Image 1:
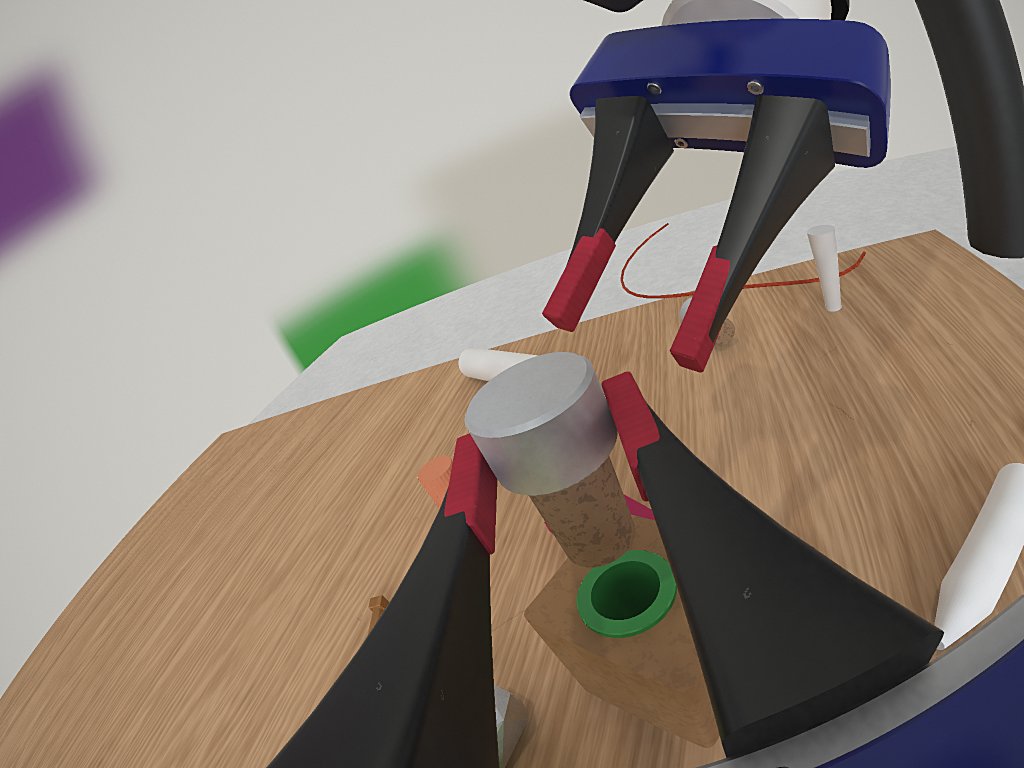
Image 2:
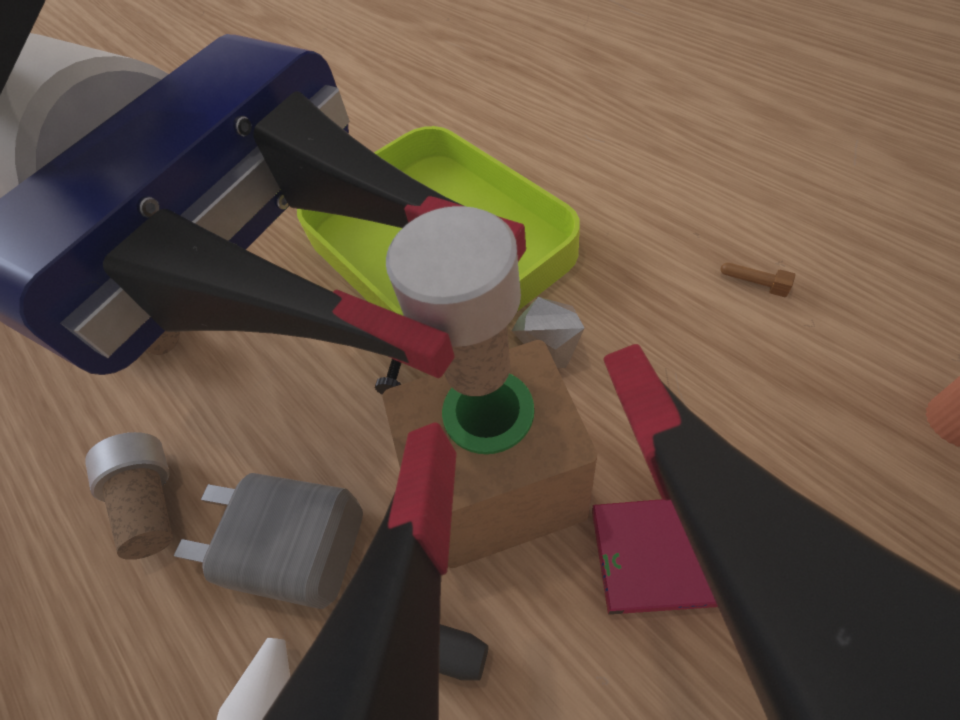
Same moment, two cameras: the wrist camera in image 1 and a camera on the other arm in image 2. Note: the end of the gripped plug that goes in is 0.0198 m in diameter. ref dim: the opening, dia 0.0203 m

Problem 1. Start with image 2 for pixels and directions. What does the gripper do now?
It's lined up and straight, so slide it straight in.
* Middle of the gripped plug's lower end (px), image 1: (599, 537)
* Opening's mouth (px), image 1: (624, 589)
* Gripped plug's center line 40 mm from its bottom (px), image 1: (537, 412)
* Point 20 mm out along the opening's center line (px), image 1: (604, 547)
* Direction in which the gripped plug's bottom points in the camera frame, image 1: [0.41, 0.81, 0.41]
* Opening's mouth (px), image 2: (487, 408)
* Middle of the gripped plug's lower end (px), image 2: (477, 367)
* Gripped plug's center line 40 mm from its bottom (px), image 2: (454, 268)
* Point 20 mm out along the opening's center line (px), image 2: (479, 375)
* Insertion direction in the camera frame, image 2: [0.11, 0.54, 0.84]
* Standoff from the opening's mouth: 24.2 mm
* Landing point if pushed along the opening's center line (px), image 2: (486, 408)
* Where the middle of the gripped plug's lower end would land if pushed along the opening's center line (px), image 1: (625, 590)
